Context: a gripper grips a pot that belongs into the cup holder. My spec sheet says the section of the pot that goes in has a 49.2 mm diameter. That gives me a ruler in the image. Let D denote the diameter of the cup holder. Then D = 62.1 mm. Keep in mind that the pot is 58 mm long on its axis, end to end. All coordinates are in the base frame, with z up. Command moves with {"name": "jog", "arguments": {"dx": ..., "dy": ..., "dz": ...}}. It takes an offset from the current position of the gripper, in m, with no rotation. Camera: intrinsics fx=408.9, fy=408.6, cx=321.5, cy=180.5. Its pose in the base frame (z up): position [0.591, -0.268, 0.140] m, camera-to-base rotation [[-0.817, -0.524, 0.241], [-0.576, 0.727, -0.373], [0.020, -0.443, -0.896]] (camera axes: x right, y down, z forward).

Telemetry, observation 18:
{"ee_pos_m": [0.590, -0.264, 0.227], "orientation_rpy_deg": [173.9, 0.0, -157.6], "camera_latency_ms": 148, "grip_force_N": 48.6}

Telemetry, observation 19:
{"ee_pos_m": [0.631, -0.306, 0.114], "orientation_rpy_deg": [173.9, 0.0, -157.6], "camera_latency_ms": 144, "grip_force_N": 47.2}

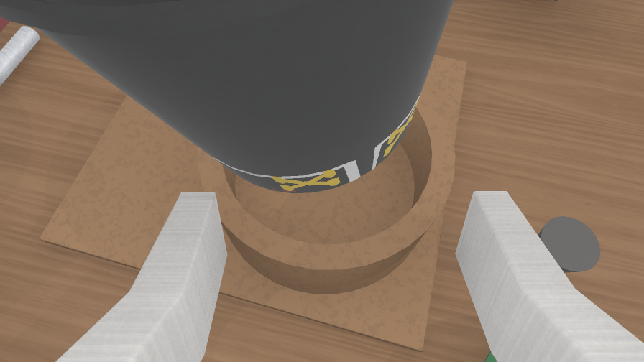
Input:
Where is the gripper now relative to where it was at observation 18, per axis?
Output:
[0.041, -0.042, -0.113]
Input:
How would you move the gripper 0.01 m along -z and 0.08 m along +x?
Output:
{"name": "jog", "arguments": {"dx": 0.080, "dy": 0.000, "dz": -0.010}}
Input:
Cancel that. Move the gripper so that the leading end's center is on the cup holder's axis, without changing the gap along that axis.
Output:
{"name": "jog", "arguments": {"dx": -0.002, "dy": -0.007, "dz": 0.000}}
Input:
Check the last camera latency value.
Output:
144 ms
